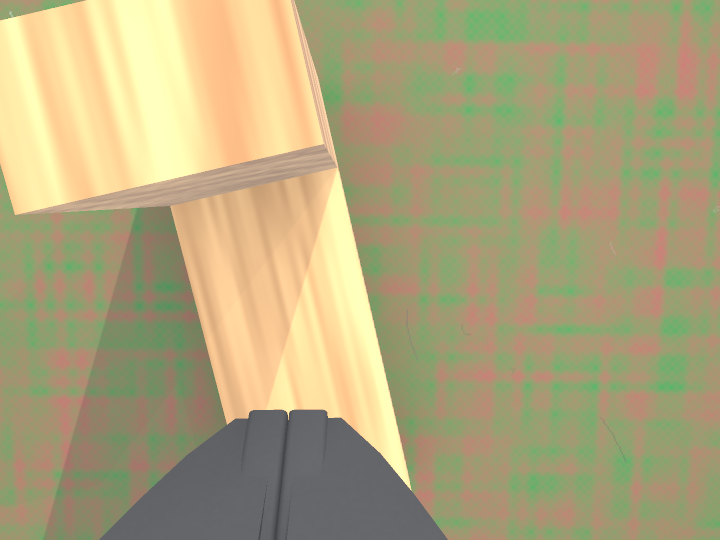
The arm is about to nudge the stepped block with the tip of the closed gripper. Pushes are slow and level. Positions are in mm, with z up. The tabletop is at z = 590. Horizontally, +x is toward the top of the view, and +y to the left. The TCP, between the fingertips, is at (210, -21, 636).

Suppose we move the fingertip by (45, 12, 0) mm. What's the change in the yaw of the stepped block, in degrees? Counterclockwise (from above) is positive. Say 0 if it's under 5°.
0
